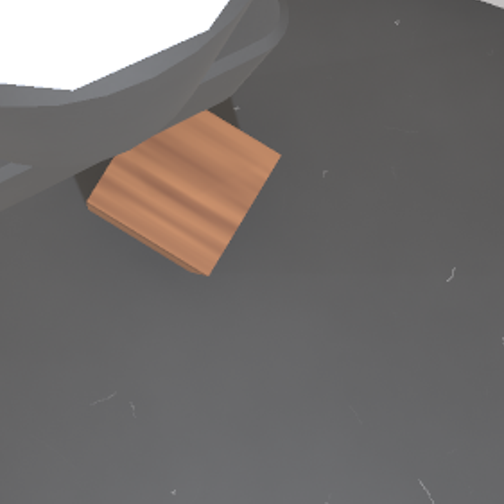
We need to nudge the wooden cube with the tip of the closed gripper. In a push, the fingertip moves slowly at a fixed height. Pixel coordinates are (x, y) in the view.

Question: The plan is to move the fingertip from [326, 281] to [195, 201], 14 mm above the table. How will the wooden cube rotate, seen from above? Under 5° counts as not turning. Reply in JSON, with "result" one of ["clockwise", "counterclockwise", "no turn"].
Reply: {"result": "no turn"}
